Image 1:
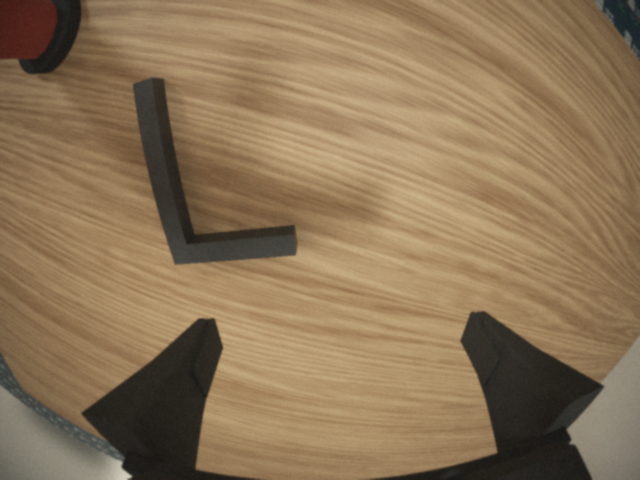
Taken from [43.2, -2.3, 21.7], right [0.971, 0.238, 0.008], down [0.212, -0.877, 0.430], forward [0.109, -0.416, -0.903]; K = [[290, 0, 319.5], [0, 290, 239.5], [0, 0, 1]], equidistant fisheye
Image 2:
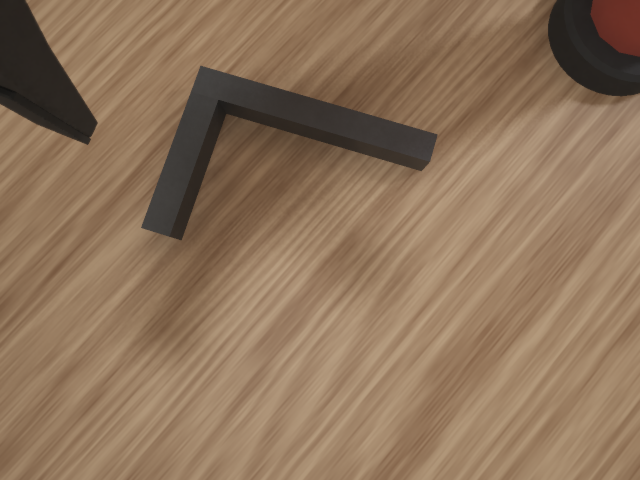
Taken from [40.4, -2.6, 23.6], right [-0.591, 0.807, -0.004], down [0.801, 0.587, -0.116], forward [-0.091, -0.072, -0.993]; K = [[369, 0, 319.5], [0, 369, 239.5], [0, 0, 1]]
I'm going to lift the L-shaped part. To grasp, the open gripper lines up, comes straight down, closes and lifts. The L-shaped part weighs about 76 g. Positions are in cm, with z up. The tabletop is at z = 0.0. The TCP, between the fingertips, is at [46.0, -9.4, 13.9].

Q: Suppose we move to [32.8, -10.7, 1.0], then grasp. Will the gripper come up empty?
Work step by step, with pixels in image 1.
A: Open fingertips: [123, 197] and [222, 190]
Their height above the table: 1.0 cm
Way in: clear.
The fingers overlap it by 0.9 cm from their tips.
Width at the pads: 1.8 cm
Once gripped, the pads press on it head-on.
Weight: about 76 g
Center of mass: [192, 200], 2.1 cm horizontally from the middle of where it's gripped
The pads can hold that.
Answer: No.

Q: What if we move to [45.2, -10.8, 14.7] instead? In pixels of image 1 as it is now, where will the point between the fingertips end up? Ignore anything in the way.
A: [317, 370]

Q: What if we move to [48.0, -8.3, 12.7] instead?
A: [398, 302]

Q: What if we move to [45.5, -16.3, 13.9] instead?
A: [298, 420]

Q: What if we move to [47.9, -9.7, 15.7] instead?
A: [399, 382]
